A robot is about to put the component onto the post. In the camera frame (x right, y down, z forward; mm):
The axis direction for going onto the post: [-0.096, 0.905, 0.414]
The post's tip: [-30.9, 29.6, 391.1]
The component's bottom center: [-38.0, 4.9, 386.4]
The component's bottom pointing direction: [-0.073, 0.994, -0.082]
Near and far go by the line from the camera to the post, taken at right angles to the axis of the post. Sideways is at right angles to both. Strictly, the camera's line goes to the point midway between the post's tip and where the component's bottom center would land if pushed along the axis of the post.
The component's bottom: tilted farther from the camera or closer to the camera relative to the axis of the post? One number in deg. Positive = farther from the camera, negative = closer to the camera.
-29

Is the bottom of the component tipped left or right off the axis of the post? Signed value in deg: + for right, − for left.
-1

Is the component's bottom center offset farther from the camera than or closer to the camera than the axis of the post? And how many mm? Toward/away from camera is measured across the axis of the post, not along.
farther, 6 mm

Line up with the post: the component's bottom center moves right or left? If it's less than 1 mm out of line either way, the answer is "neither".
right
